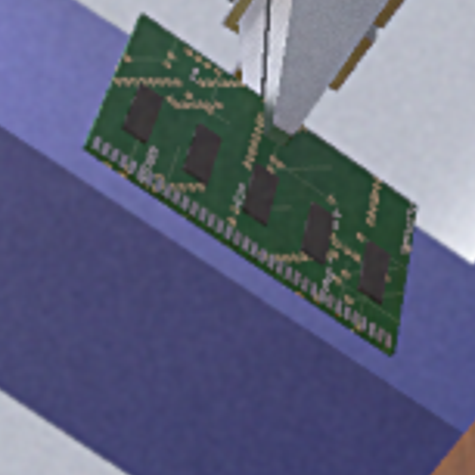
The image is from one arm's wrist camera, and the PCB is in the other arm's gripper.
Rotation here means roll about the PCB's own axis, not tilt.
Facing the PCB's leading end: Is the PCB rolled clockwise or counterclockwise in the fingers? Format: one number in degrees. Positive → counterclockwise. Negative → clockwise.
-7
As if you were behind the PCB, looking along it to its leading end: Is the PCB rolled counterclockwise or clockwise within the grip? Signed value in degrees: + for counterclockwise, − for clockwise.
7
